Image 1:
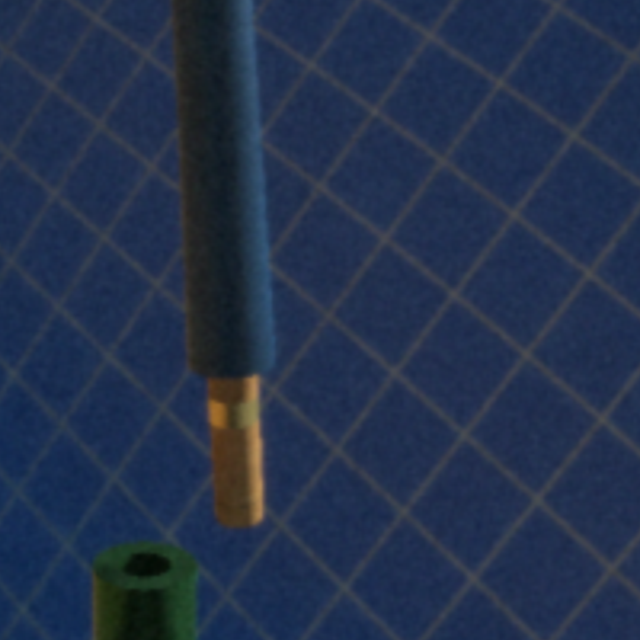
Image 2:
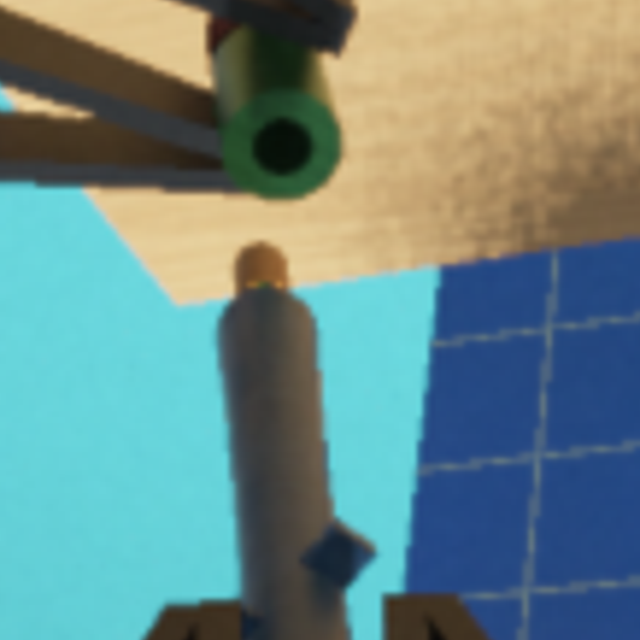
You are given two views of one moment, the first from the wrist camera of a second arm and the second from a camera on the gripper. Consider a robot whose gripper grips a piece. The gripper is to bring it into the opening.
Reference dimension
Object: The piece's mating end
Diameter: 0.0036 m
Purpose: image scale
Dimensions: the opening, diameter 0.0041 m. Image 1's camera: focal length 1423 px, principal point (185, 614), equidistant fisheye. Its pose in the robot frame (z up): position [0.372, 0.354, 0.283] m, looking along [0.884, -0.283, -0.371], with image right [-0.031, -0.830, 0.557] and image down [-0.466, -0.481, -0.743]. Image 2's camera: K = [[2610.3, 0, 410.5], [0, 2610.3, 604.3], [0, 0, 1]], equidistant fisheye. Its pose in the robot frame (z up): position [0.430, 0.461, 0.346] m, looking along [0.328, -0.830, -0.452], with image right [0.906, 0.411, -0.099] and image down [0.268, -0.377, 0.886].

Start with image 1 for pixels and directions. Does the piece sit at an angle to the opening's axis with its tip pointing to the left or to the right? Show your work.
Tip at (239, 517)
30 mm back along its center line: (218, 130)
If it were straight, that would be at (250, 122)
The difference has a component of 32.8 px to the left
At about 14.79 px/mm, that's 32.8 / 14.79 = 2.2 mm
Its back end leans asin(2.2 / 30) = 4° that way, so its tip points to the right
Answer: Right
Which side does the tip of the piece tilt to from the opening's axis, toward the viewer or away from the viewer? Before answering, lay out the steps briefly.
If it were straight, the piece would be seen about 65° from end-on
It's seen about 60° from end-on
Its back end leans 65 - 60 = 5° toward the viewer, so its tip points away from the viewer
Answer: Away
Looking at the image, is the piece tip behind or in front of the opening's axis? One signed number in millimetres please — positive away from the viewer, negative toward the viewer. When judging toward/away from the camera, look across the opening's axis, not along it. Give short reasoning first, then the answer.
Image 1: tip at (239, 517), opening at (144, 564)
Image 2: tip at (260, 266), opening at (282, 147)
Let g be the gap along the axis, d the offset away from image 1's camera, and s the offset to the right in image 1
s ≈ 7.1 mm
In image 1 it looks 3.6 mm out along the axis: 0.89 g + 0.45 d - 0.02 s = 3.6
In image 2 it looks -3.1 mm across the axis (right is positive): 0.81 d - 0.58 s = -3.1
Solving: g = 3.6 mm, d = 1.3 mm
Answer: 1.3
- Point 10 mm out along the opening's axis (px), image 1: (144, 443)
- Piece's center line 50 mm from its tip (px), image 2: (293, 604)
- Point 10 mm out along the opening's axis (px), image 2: (295, 206)
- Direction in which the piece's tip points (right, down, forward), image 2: [-0.08, -0.44, 0.89]
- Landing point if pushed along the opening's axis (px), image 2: (256, 245)
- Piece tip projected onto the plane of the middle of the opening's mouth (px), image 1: (237, 558)
